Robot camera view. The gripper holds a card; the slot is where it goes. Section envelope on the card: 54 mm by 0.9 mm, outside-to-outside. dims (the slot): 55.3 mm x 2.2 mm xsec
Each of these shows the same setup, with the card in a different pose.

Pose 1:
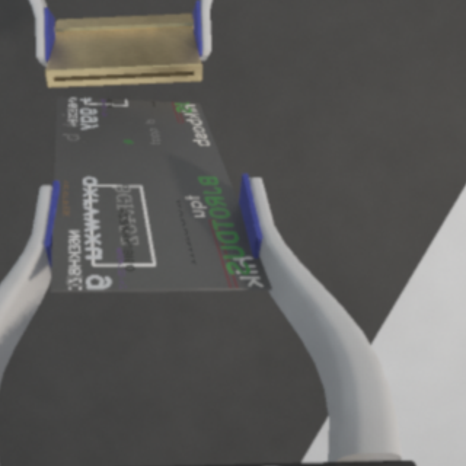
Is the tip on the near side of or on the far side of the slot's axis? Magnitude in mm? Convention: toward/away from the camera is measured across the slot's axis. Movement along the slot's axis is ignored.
Far side, 4.0 mm

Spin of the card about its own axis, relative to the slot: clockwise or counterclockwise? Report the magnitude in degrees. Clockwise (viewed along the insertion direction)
Clockwise, 9 degrees

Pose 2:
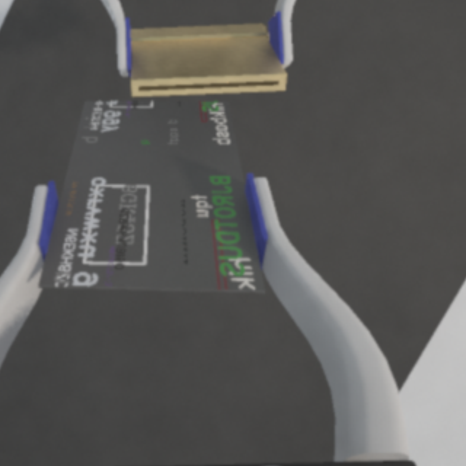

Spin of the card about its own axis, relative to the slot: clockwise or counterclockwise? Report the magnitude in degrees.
Clockwise, 1 degree

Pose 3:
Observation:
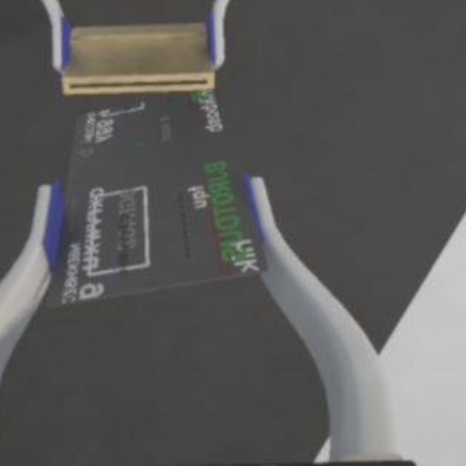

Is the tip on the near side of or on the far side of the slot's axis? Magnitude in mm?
0.0 mm

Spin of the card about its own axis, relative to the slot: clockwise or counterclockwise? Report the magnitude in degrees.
Counterclockwise, 11 degrees

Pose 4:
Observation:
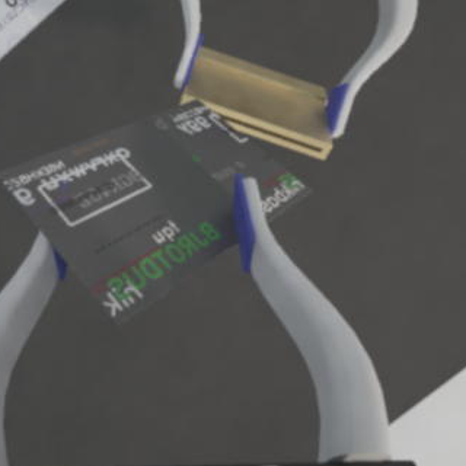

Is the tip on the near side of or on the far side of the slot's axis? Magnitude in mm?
Near side, 5.5 mm

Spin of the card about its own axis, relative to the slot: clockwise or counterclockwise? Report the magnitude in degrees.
Clockwise, 1 degree

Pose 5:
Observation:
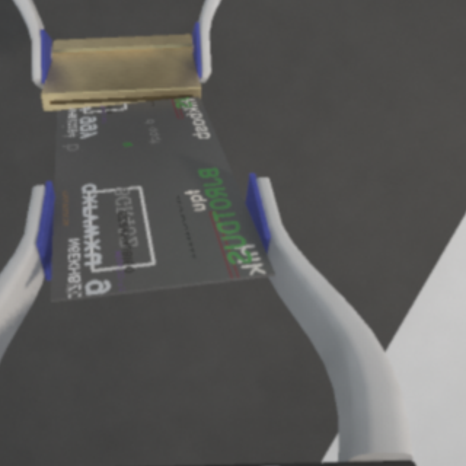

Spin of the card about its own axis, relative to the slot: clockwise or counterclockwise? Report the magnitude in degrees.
0 degrees

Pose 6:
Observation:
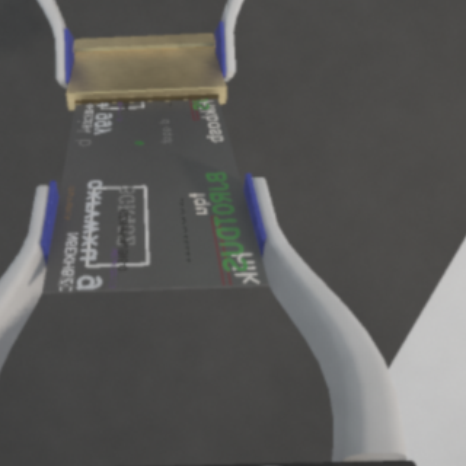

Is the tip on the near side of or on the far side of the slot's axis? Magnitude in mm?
0.0 mm

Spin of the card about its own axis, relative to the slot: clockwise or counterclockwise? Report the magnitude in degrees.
0 degrees

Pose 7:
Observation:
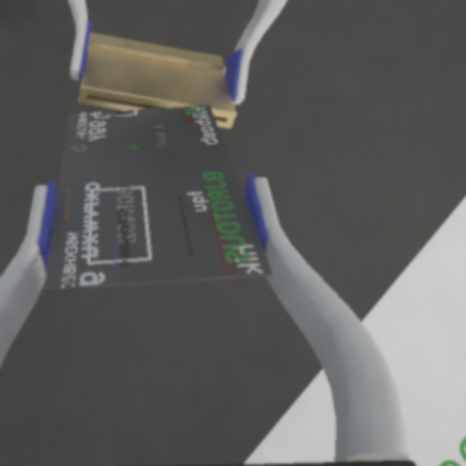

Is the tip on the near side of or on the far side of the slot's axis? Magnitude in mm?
Near side, 0.8 mm

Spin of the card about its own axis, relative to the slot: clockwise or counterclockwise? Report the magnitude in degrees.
Counterclockwise, 14 degrees
